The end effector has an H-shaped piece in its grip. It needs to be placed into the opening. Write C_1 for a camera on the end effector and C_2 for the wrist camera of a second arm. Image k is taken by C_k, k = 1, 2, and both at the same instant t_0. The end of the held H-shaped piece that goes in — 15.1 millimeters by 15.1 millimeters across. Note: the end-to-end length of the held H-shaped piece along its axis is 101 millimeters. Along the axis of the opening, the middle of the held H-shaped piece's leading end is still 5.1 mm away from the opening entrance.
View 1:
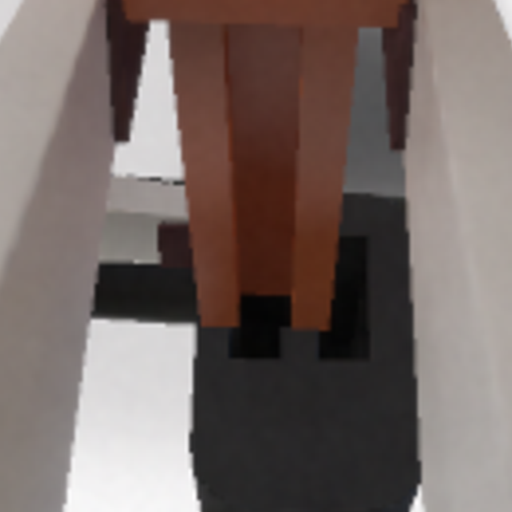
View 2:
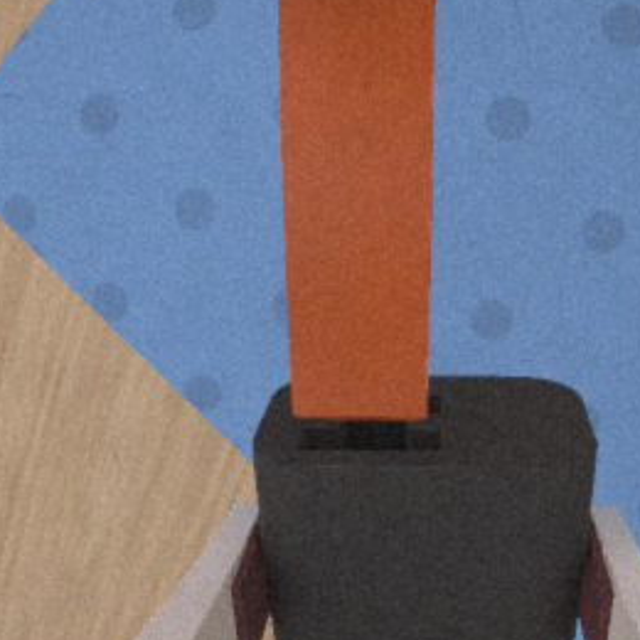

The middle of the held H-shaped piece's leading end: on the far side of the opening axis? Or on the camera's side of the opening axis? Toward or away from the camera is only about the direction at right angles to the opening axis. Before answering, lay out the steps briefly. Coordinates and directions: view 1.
View 1: tip at (266,273), opening at (301,295)
View 2: tip at (365,396), opening at (374,419)
Let g be the gap along the axis, d the offset away from view 1's camera, and s the offset to the right in view 1
s ≈ -4.3 mm
In view 1 it looks 2.5 mm out along the axis: 0.39 g + 0.92 d + 0.03 s = 2.5
In view 2 it looks 2.8 mm out along the axis: 0.91 g + 0.04 d + 0.42 s = 2.8
Solving: g = 5.0 mm, d = 0.7 mm
=> far side

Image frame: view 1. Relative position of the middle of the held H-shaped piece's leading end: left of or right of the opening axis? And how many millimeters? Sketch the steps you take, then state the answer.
Tip at (266,273), opening at (301,295)
Gap along the axis ≈ 5.1 mm
Pushed straight in, it lands at (266,289)
Its miss has a component of 34.7 px left
Scale that way ≈ 8.02 px/mm
Offset = 34.7 / 8.02 = 4.3 mm
=> left, 4.3 mm
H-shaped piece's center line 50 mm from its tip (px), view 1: (265,55)
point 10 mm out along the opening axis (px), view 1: (303,262)
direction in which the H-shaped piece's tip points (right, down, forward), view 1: [-0.01, 0.59, 0.80]
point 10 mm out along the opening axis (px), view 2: (372,345)
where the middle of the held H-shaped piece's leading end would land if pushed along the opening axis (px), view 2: (366,434)

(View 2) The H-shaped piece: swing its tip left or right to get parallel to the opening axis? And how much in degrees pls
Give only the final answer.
right, 1 degree
